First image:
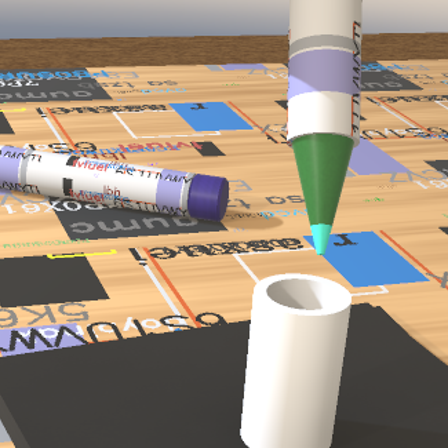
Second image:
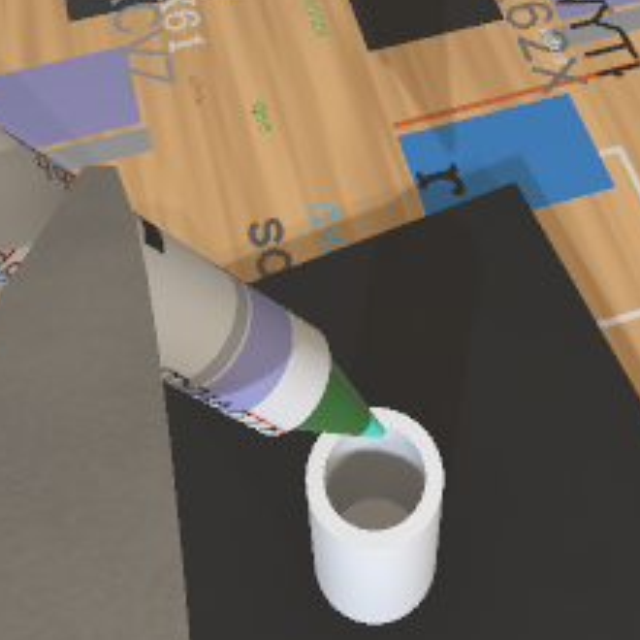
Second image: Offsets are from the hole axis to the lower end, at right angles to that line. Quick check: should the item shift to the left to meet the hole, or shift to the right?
It should shift to the left.
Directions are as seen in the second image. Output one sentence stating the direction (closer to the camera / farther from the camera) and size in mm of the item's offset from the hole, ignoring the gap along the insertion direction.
The item is 2.9 mm farther from the camera.
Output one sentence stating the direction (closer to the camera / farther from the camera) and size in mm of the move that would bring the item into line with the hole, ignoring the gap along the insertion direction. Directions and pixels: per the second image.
Move it 2.9 mm closer to the camera.
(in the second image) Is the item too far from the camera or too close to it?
Too far from the camera, by 2.9 mm.
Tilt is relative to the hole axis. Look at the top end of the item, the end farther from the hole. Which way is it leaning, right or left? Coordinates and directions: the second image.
Left
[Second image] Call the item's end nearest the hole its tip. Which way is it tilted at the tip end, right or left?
right
